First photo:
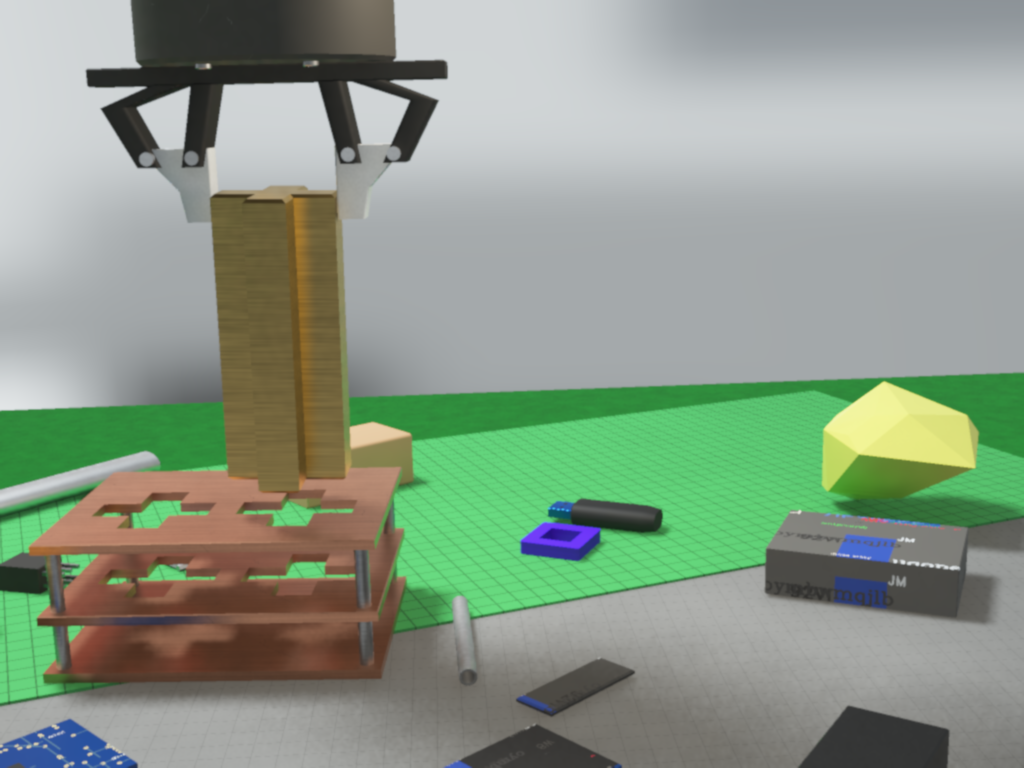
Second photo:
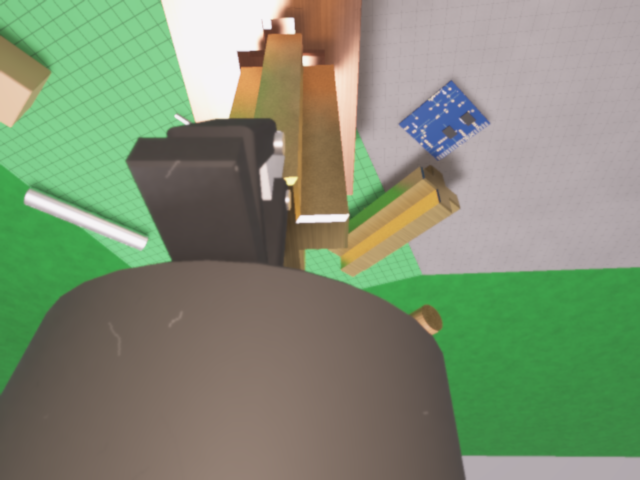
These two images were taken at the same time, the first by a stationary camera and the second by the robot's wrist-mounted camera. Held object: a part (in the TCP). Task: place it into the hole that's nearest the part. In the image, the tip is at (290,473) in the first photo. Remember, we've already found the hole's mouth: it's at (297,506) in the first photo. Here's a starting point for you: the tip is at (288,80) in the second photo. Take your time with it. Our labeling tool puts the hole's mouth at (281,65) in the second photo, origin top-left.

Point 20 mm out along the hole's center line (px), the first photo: (293,453)
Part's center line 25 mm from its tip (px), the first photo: (287,406)
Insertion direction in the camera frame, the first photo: [0.02, 0.98, 0.21]
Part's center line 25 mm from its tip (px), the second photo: (287,107)
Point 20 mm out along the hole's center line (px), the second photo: (277,85)
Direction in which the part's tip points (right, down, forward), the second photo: [-0.02, -0.73, 0.69]
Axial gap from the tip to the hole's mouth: 14 mm
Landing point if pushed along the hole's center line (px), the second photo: (291,66)
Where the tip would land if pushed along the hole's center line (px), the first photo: (293,511)
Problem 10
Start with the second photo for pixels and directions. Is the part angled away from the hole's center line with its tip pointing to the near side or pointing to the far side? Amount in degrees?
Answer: Far side, 2°
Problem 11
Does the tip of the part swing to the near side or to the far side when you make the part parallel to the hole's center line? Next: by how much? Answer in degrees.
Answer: Near side, 2°
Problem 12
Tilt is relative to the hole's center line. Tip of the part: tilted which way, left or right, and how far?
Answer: 3° to the left
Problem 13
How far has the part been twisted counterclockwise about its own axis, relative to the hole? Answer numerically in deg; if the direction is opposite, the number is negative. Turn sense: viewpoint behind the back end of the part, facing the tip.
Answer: 0
